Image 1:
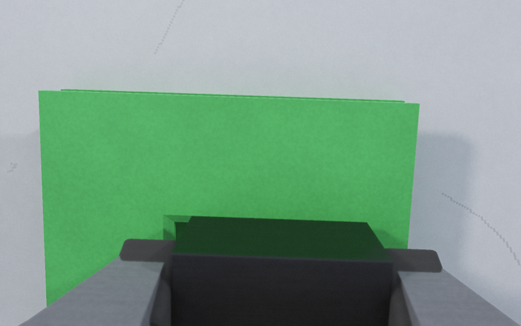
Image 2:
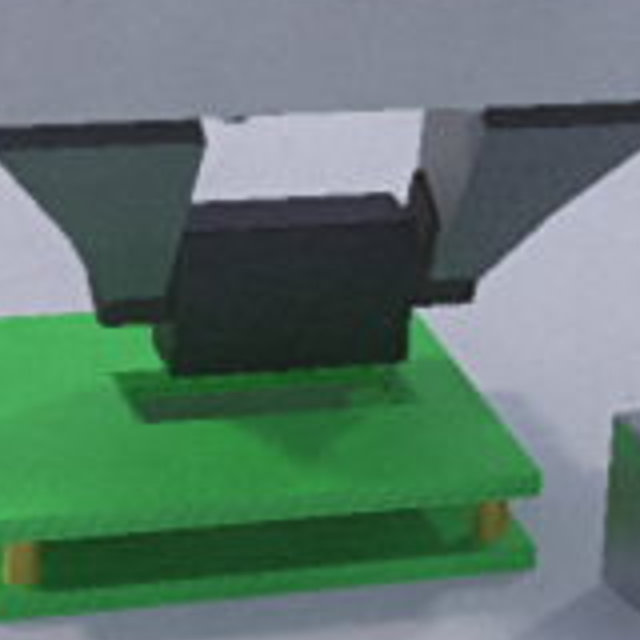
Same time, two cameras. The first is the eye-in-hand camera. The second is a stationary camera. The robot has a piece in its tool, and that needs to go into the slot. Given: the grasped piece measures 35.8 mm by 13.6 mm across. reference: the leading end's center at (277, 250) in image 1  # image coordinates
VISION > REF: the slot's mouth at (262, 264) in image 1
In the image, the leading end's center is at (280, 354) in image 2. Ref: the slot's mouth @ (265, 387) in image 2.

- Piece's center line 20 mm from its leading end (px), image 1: (280, 290)
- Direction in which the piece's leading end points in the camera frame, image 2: [-0.10, 0.96, 0.24]
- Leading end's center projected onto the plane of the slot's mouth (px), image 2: (279, 375)
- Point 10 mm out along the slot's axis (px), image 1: (261, 282)
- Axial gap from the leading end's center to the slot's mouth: 3.3 mm
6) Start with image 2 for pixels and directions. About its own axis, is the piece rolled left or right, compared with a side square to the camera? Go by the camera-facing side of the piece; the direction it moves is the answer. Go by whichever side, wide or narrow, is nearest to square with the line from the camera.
Right
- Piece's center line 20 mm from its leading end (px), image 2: (287, 229)
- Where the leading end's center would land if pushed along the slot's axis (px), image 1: (277, 245)
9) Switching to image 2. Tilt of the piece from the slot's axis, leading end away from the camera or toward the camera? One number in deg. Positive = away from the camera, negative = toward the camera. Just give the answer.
0
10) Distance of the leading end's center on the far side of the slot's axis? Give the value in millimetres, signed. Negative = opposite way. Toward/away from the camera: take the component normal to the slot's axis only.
5.1
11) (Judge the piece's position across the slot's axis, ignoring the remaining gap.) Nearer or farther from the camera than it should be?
farther
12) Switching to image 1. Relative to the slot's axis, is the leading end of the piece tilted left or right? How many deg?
0°
